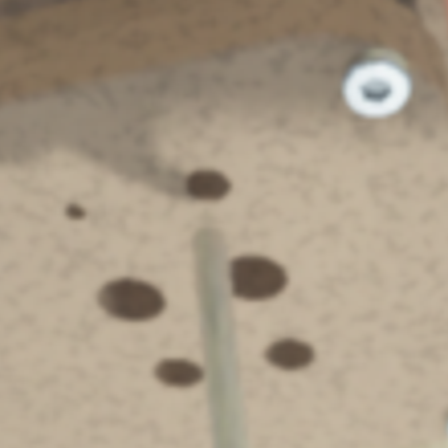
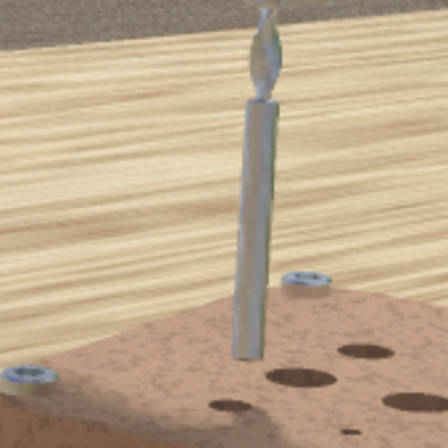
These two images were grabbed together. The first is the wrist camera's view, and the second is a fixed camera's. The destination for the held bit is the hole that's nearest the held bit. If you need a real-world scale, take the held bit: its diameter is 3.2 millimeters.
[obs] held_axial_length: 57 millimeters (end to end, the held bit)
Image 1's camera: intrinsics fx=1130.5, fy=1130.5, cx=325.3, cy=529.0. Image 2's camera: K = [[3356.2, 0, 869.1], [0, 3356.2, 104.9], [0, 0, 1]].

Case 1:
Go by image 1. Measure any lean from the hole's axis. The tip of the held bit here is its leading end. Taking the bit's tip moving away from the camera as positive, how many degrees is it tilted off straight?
-5°
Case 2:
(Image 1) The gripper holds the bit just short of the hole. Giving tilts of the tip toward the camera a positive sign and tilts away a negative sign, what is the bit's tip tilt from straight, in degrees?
+5°
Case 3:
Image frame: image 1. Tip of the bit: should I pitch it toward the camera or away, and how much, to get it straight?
Away, 5°
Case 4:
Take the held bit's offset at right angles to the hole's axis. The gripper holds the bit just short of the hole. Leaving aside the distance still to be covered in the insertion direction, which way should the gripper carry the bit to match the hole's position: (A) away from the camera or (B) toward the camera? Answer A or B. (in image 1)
B
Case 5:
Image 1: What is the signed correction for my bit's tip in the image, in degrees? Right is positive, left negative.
8°
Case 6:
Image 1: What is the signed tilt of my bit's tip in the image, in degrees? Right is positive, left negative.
-8°
